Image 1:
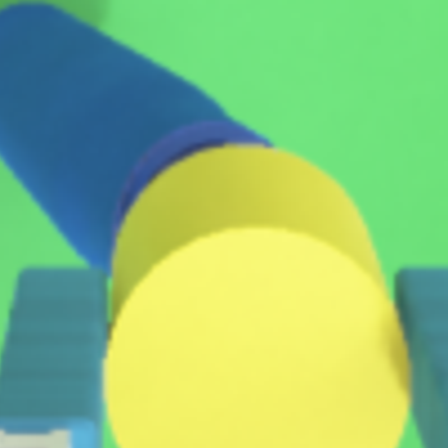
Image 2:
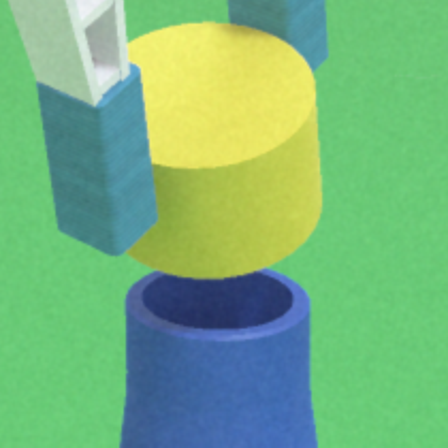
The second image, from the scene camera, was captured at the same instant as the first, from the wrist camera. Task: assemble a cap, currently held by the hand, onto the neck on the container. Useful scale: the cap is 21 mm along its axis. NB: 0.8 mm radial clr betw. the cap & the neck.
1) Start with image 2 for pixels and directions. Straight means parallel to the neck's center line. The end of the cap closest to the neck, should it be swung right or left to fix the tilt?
It should be swung left.
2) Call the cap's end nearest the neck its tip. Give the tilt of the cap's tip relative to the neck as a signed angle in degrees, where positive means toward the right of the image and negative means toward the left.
+4°
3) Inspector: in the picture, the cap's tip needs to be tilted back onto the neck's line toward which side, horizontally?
Left
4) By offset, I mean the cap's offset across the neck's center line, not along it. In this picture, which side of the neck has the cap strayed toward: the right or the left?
It has strayed toward the left.
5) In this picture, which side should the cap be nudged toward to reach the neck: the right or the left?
It should be nudged toward the right.
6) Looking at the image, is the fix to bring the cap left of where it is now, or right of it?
The fix is to bring it right.
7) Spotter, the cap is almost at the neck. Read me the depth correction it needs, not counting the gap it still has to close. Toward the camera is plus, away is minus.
-1.8 mm
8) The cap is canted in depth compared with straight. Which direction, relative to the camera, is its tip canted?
Away from the camera
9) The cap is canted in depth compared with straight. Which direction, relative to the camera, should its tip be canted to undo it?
Toward the camera
